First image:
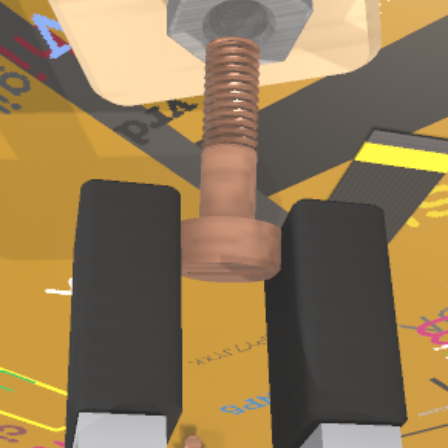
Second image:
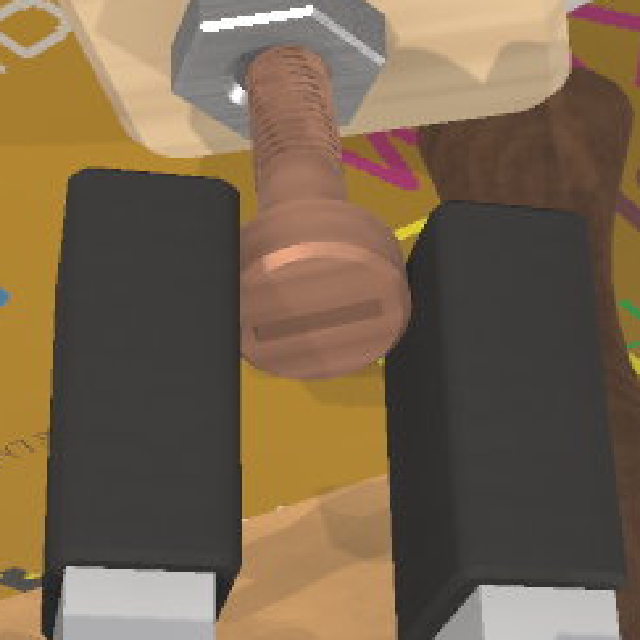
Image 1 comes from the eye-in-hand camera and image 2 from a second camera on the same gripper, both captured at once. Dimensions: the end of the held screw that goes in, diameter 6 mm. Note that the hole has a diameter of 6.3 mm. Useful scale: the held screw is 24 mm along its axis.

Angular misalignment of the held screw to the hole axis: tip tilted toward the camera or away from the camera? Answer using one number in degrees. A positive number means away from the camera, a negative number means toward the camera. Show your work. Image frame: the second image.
If it were straight, the held screw would be seen about 53° from end-on
It's seen about 36° from end-on
Its rear end leans 53 - 36 = 17° toward the camera, so its tip points away from the camera
Final answer: +17
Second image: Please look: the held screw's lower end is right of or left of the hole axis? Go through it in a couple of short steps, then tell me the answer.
Tip at (287, 78), hole at (277, 81)
Gap along the axis ≈ 1.2 mm
Pushed straight in, it lands at (286, 64)
Its miss has a component of 9.4 px right
Scale that way ≈ 14.17 px/mm
Offset = 9.4 / 14.17 = 0.7 mm
Final answer: right
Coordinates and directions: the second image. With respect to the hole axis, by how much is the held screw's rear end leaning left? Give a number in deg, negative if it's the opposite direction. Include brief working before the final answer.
Tip at (287, 78)
20 mm back along its center line: (311, 270)
If it were straight, that would be at (293, 330)
The difference has a component of 18.9 px right
At about 15.85 px/mm, that's 18.9 / 15.85 = 1.2 mm
Its rear end leans asin(1.2 / 20) = 3° that way, so its tip points left
Final answer: -3
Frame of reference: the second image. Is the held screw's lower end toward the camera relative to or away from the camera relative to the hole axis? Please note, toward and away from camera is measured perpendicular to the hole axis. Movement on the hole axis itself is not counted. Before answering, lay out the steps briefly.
The second image: tip at (287, 78), hole at (277, 81)
The first image: tip at (233, 47), hole at (239, 26)
Let g be the gap along the axis, d the offset away from the second image's camera, and s the offset to the right in the second image
s ≈ 0.7 mm
In the second image it looks -0.2 mm out along the axis: 0.79 g + 0.61 d = -0.2
In the first image it looks 2.1 mm out along the axis: 0.73 g - 0.68 d - 0.03 s = 2.1
Solving: g = 1.2 mm, d = -1.9 mm
Final answer: toward
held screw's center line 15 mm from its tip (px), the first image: (228, 184)
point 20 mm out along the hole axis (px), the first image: (246, 185)
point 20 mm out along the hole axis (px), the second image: (283, 328)
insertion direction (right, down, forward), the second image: [-0.03, -0.91, 0.42]
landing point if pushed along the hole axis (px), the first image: (232, 38)
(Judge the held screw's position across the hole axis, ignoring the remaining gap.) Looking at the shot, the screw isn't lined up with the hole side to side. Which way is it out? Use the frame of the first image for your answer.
Left
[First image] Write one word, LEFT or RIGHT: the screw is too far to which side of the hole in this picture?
LEFT
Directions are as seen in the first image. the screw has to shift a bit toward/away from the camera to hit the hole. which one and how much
toward, 1.8 mm
